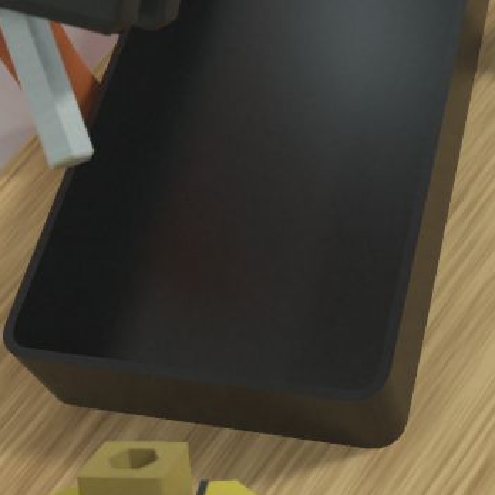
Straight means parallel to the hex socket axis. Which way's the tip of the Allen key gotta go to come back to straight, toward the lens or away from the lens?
Away

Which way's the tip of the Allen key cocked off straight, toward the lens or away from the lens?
Toward

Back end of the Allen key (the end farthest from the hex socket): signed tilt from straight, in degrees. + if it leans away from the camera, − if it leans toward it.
16°

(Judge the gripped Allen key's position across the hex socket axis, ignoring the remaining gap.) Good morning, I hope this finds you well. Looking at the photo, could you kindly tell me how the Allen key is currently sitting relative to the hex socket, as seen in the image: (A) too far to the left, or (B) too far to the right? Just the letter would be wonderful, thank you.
A

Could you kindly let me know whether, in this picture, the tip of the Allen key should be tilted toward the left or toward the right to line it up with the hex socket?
The tip should be tilted toward the left.

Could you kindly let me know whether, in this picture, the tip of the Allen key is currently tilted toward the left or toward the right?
The tip is tilted toward the right.

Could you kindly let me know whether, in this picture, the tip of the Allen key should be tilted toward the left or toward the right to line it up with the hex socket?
The tip should be tilted toward the left.
